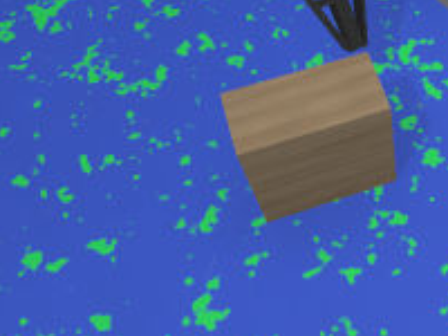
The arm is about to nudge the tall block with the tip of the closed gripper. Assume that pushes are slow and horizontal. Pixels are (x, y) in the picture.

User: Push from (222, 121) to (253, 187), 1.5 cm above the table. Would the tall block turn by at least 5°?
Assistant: Yes
